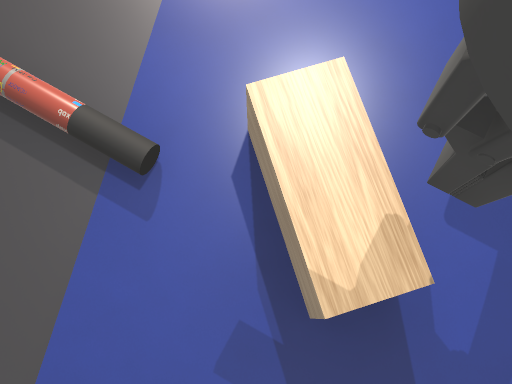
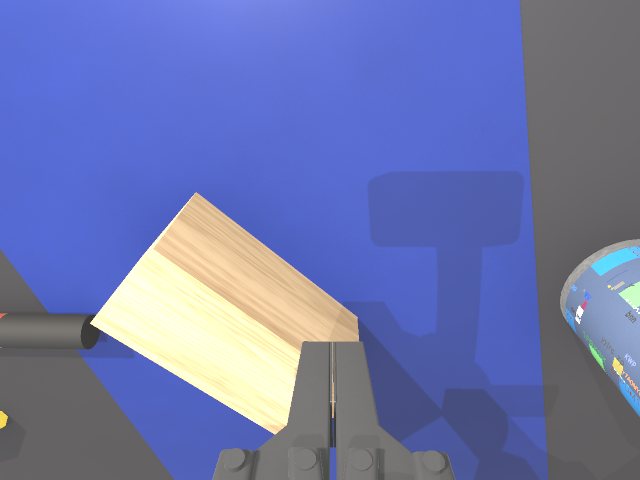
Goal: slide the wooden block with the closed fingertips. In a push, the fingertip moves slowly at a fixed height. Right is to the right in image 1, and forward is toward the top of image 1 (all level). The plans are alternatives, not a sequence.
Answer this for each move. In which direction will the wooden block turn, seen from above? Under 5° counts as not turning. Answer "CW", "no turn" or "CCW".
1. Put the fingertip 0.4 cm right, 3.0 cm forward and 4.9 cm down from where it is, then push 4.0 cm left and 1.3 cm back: CCW
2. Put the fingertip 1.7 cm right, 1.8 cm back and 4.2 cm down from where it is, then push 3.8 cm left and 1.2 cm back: CW
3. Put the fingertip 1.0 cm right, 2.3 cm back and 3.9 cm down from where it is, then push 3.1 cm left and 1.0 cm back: CW
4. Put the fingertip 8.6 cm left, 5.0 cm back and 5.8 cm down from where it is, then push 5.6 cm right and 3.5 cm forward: CCW
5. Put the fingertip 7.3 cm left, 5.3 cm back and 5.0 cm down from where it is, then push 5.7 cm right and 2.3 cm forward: CCW
